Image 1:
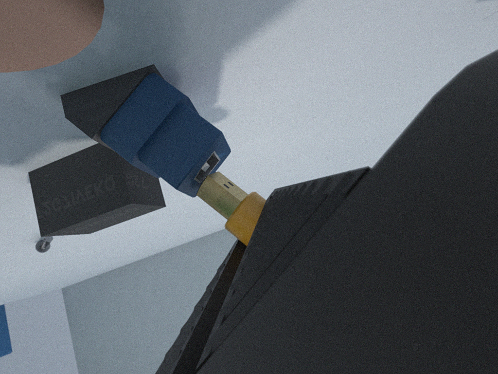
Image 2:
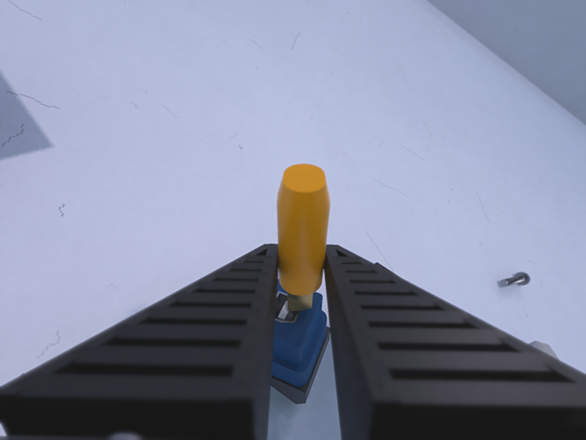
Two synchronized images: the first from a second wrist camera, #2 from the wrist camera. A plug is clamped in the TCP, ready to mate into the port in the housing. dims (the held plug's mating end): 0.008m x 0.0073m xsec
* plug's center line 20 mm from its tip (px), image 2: [301, 256]

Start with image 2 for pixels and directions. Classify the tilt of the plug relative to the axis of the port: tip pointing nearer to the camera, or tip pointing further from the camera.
nearer

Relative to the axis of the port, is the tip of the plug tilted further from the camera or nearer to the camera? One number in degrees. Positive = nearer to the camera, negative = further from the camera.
+2
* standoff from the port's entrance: 1 mm
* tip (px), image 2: [299, 300]
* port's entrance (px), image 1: [207, 168]

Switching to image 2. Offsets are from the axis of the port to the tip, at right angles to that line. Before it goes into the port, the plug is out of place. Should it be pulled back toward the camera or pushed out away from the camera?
Pulled back

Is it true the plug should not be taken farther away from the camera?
Yes
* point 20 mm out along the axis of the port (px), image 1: [264, 212]
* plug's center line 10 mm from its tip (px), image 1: [233, 204]
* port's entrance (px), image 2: [285, 308]
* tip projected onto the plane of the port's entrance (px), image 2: [299, 302]
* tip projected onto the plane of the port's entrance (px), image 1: [202, 180]
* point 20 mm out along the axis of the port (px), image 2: [283, 267]

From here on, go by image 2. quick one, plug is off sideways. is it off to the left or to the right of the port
to the right

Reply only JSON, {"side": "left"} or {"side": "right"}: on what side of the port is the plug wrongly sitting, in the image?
{"side": "right"}
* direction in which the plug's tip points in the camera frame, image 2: [0.00, 0.75, 0.66]

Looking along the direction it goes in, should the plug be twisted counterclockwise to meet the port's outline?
No.

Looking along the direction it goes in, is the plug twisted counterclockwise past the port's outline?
Yes.
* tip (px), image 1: [206, 182]
